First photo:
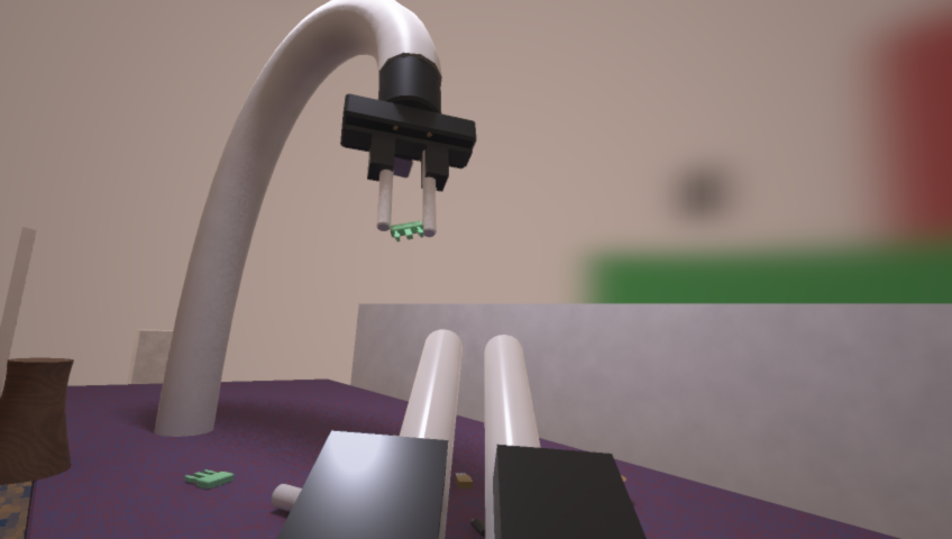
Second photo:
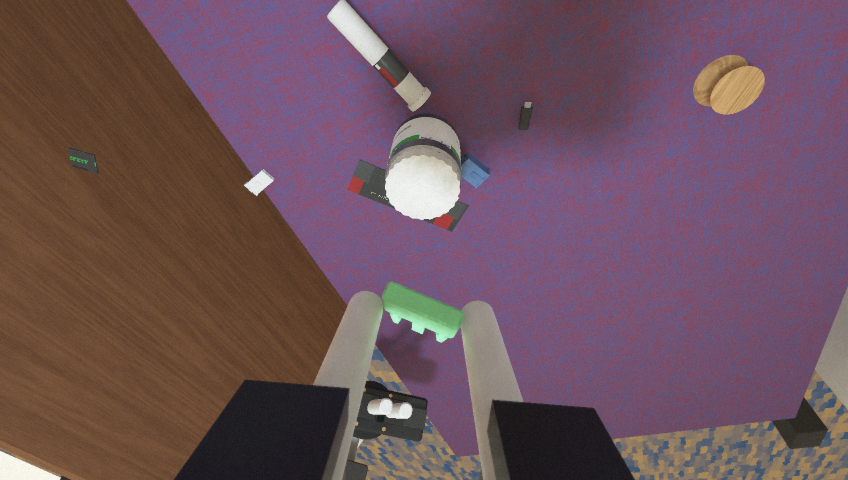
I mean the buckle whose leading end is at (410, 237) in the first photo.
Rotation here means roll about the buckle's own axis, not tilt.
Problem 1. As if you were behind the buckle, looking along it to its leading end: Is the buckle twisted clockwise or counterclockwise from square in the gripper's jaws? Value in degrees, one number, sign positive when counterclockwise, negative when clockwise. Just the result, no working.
-18
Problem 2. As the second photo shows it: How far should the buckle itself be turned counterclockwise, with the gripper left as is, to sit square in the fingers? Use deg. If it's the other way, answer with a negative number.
18
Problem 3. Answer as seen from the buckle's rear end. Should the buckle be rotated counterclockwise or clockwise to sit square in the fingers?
counterclockwise
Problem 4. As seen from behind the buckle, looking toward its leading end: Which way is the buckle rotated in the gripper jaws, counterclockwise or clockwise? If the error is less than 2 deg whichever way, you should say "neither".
clockwise
